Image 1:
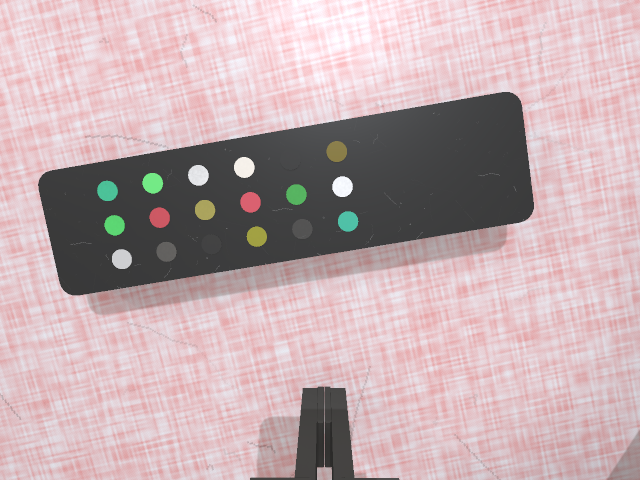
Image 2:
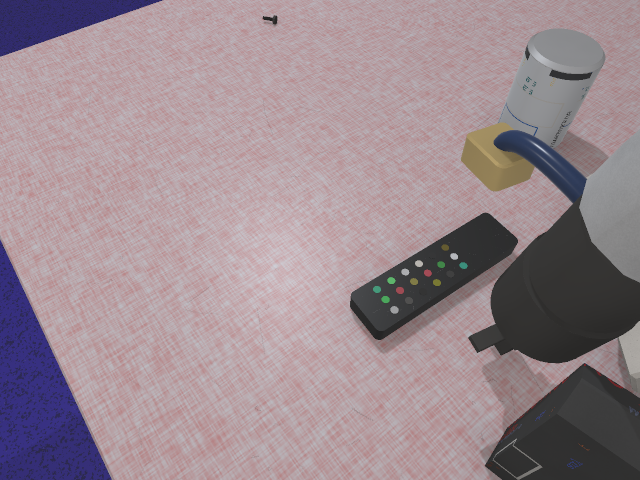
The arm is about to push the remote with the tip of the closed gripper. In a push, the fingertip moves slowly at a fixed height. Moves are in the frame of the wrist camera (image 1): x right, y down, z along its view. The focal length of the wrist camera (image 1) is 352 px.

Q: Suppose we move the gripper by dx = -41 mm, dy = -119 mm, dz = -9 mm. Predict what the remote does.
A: It slides, and turns clockwise by about 40° (seen from above).

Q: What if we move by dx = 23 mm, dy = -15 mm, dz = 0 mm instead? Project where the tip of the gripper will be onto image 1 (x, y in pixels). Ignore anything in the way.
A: (382, 368)

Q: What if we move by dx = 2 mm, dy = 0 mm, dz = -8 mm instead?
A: (329, 417)

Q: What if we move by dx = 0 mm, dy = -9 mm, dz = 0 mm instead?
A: (324, 382)

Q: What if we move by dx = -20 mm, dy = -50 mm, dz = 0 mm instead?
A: (273, 279)
